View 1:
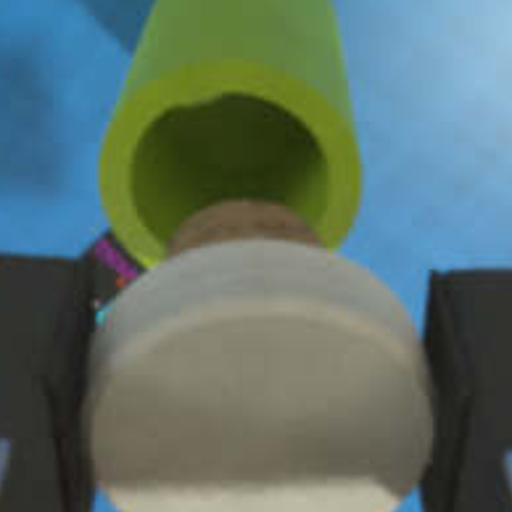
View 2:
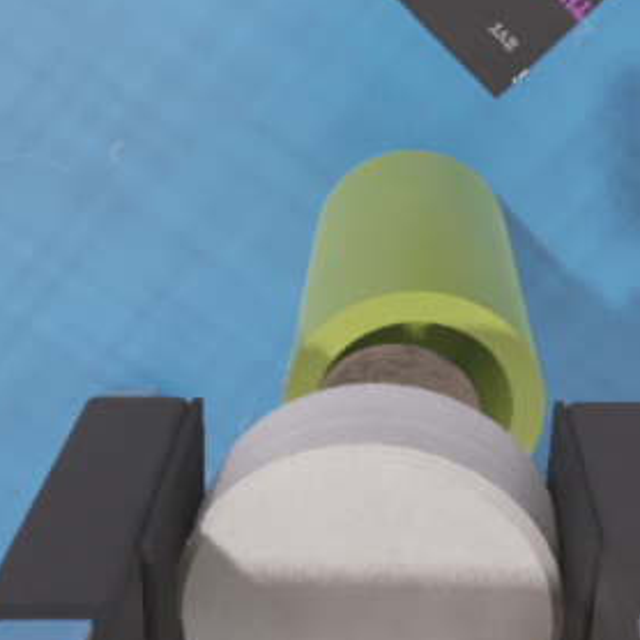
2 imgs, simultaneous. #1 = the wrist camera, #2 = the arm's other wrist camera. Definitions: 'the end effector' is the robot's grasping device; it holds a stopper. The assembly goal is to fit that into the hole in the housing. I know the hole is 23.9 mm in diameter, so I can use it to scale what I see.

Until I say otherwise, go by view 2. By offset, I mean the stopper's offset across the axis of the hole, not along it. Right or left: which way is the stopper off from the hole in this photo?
It's off to the left.

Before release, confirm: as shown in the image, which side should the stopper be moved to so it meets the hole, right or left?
Right

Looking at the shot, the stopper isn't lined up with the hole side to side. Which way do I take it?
Right

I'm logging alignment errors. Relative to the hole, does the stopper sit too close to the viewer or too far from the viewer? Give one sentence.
It sits too close to the viewer.

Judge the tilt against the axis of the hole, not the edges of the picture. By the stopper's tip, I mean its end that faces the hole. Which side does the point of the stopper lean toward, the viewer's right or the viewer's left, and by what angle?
The viewer's right, 4.2°

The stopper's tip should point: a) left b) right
a
